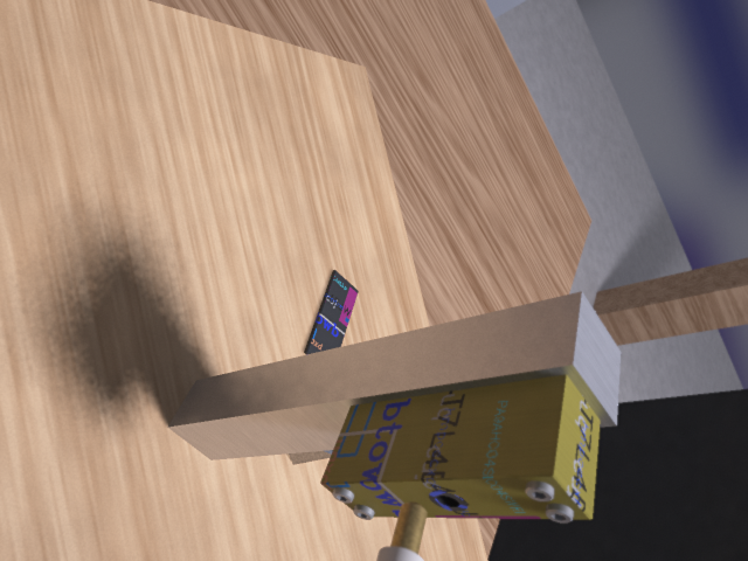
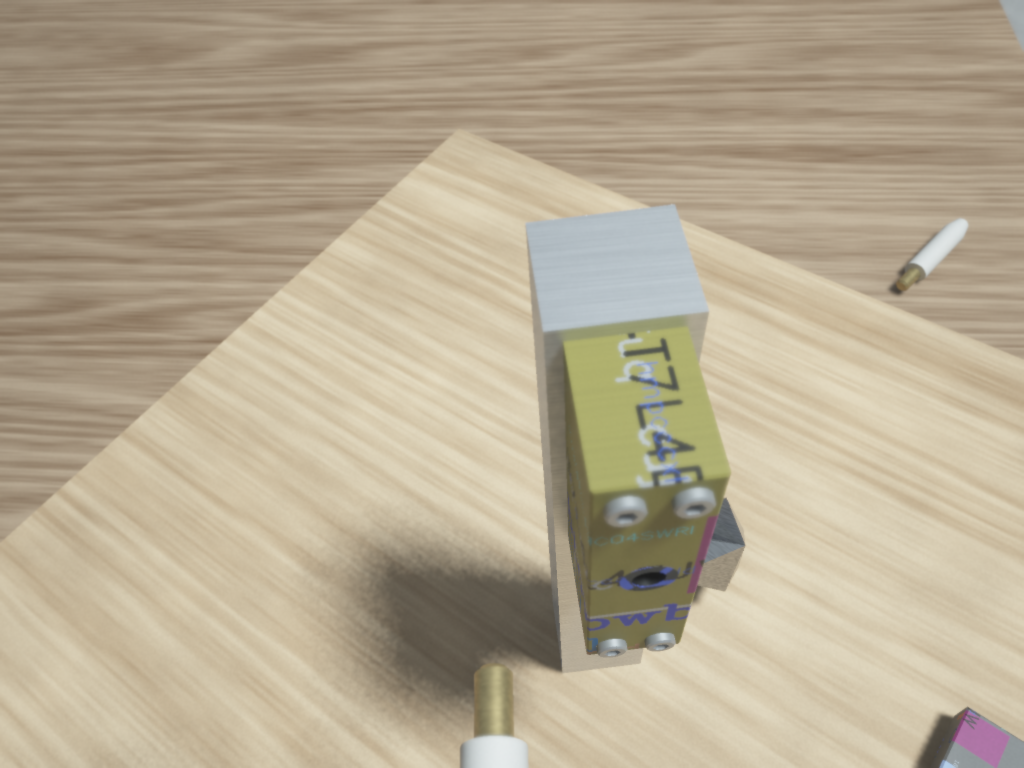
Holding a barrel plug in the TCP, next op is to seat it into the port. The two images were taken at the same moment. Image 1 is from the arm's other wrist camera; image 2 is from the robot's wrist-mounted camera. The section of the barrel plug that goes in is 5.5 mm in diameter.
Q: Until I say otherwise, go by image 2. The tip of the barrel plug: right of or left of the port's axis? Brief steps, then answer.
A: Tip at (493, 668), port at (649, 578)
Gap along the axis ≈ 15.7 mm
Pushed straight in, it lands at (484, 567)
Its miss has a component of 160.5 px left
Scale that way ≈ 6.16 px/mm
Offset = 160.5 / 6.16 = 26.1 mm
Answer: Left

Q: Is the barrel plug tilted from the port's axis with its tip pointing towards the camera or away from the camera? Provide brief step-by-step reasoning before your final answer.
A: If it were straight, the barrel plug would be seen about 73° from end-on
It's seen about 67° from end-on
Its back end leans 73 - 67 = 6° towards the camera, so its tip points away from the camera
Answer: Away

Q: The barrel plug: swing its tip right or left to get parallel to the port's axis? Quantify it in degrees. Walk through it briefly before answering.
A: Tip at (493, 668)
10 mm back along its center line: (494, 740)
If it were straight, that would be at (500, 741)
The difference has a component of 5.3 px left
At about 7.27 px/mm, that's 5.3 / 7.27 = 0.7 mm
Its back end leans asin(0.7 / 10) = 4° that way, so its tip points right
Answer: Left, 4°

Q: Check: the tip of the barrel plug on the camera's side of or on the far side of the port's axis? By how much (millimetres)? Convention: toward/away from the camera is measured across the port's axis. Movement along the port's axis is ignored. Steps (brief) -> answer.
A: Image 2: tip at (493, 668), port at (649, 578)
Image 1: tip at (414, 507), port at (448, 501)
Let g be the gap along the axis, d the offset away from image 2's camera, and s the offset to the right in image 2
s ≈ -26.1 mm
In image 2 it looks 8.5 mm out along the axis: 0.93 g + 0.36 d + 0.03 s = 8.5
In image 1 it looks -6.1 mm across the axis (right is positive): -0.75 d + 0.66 s = -6.1
Solving: g = 15.7 mm, d = -14.8 mm
Answer: Camera's side, 14.8 mm

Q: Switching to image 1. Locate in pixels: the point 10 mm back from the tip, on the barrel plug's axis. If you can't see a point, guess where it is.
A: (403, 554)

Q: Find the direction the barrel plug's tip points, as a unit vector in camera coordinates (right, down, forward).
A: [0.27, -0.62, 0.74]

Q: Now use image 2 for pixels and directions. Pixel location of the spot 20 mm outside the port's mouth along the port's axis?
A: (674, 700)

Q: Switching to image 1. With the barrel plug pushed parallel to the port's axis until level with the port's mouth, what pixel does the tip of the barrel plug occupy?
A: (433, 439)
